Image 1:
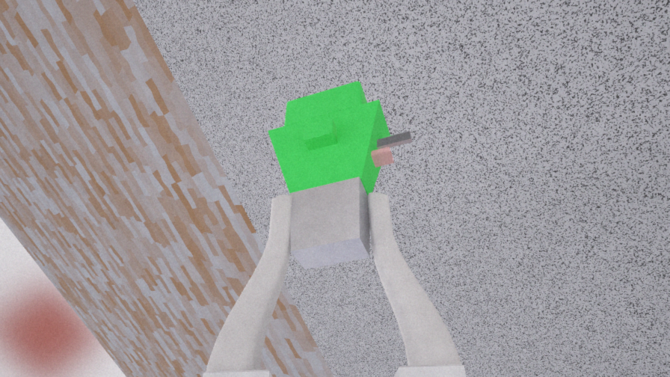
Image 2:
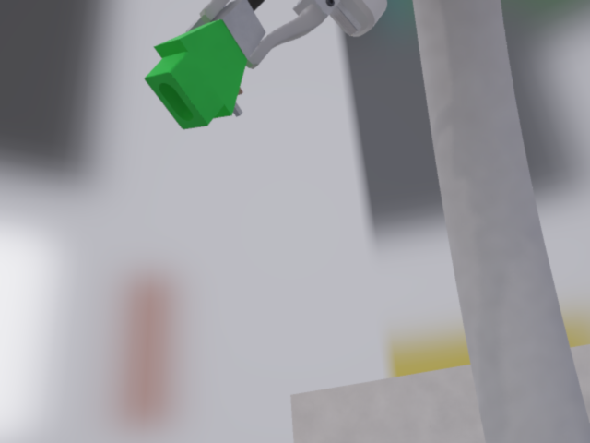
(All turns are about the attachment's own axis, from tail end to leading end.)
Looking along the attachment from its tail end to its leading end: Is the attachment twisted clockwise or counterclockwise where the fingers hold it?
counterclockwise

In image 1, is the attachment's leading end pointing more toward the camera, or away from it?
away

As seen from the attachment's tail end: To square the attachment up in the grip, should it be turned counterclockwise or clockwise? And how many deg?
clockwise, 18°

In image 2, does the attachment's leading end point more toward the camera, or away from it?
toward
